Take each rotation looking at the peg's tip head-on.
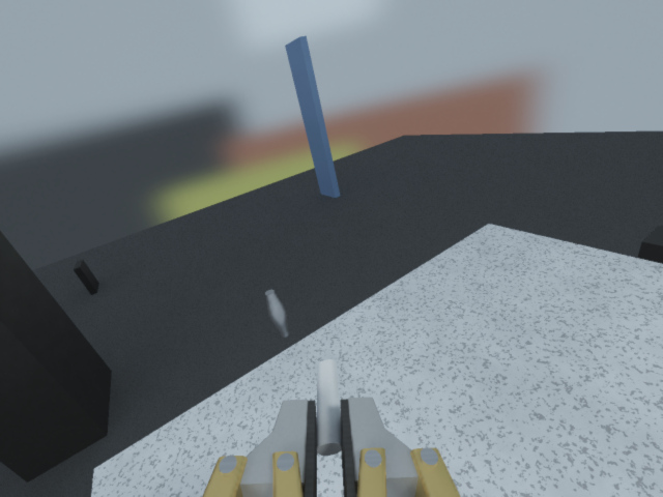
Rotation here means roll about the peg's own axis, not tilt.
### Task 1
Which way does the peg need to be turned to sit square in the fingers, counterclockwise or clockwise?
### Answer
counterclockwise
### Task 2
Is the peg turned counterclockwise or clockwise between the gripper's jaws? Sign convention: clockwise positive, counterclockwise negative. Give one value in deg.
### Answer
+19
